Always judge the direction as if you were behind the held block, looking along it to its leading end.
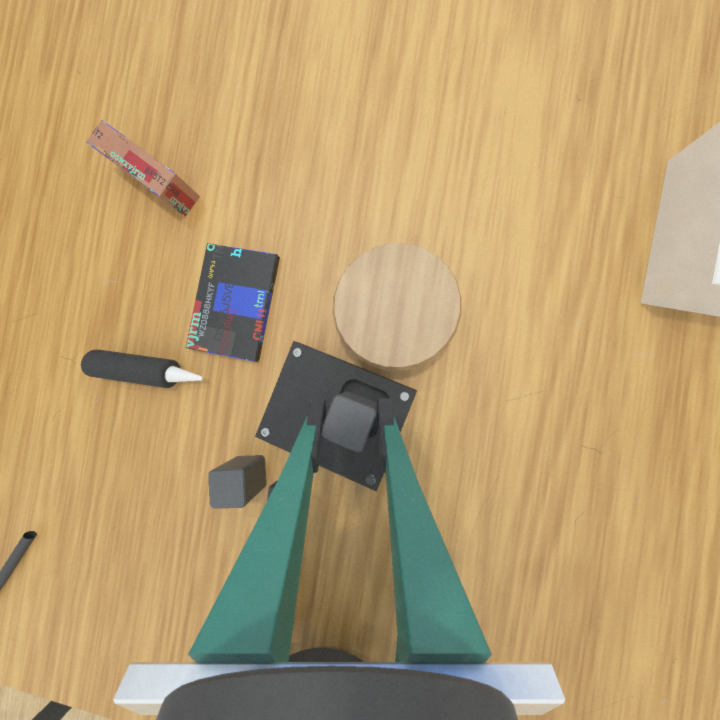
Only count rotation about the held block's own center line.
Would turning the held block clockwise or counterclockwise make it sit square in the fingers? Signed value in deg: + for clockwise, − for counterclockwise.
-21
